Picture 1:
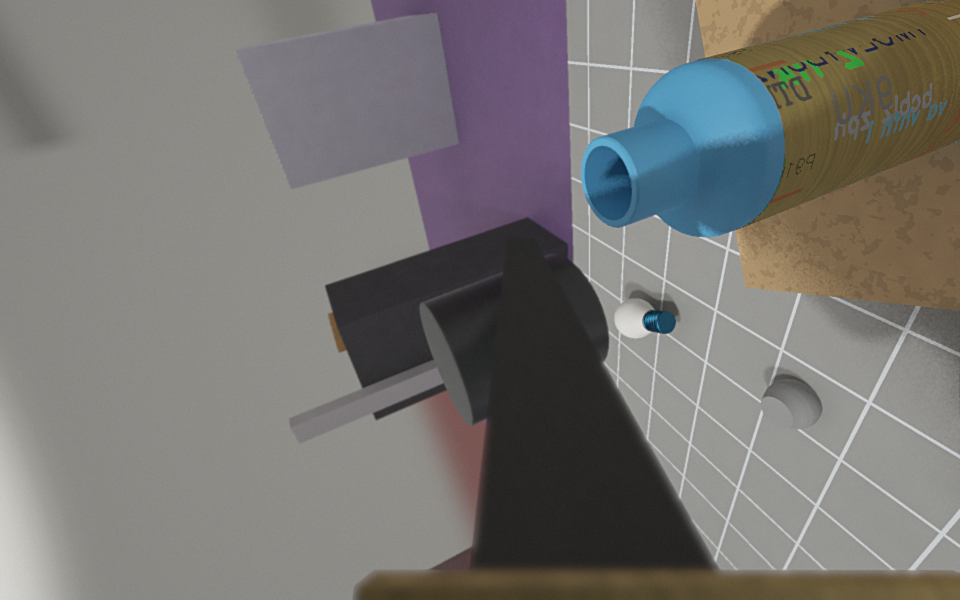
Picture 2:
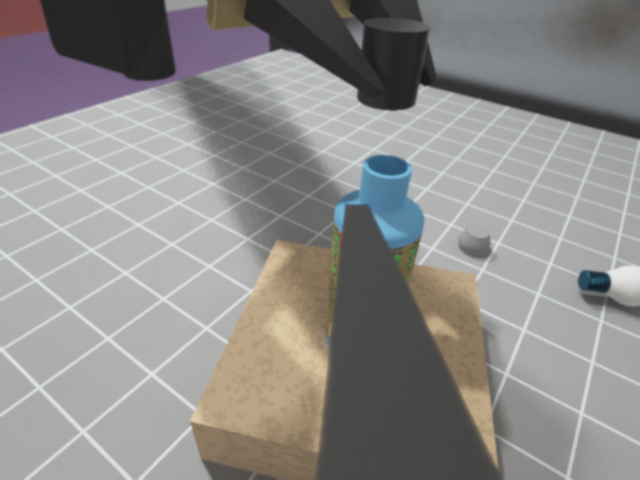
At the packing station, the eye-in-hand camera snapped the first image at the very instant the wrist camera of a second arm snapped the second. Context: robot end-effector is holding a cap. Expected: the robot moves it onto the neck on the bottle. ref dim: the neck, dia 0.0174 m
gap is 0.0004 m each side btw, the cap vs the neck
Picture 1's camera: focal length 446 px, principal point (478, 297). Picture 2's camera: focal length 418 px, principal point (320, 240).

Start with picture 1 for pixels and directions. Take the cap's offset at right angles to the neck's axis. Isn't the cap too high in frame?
No
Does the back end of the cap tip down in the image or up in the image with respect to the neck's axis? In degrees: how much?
1° down
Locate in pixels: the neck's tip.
(606, 184)
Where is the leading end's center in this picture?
(572, 310)
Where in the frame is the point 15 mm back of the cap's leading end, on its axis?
(497, 341)
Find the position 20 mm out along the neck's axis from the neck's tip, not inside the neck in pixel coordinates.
(513, 214)
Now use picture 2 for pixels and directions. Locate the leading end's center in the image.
(386, 100)
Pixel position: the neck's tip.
(387, 165)
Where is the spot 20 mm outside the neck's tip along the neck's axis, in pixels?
(396, 110)
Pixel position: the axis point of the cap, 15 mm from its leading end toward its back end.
(392, 56)
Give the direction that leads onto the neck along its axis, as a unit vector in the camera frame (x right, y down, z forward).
[-0.05, 0.78, 0.62]
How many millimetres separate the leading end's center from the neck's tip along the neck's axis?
16.0 mm
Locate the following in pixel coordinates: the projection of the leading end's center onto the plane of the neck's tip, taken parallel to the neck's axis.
(380, 140)
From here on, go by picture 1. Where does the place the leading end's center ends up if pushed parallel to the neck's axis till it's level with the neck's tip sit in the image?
(643, 280)
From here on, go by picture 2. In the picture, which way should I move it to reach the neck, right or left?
right
